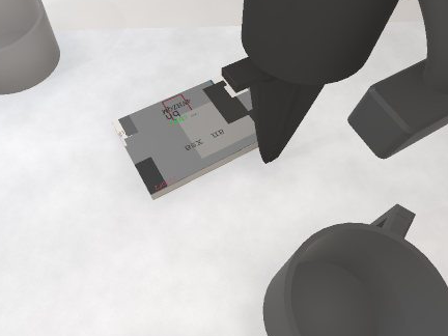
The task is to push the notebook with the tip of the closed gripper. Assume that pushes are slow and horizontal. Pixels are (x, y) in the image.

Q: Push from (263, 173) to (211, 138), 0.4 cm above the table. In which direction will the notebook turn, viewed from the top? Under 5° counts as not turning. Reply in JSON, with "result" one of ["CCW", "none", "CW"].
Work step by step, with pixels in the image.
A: In the image, it goes mostly left.
The center of mass is at (197, 128).
The push's line passes through the center of mass.
Pushing left, through the center of mass, slides it with almost no turn.
Answer: {"result": "none"}
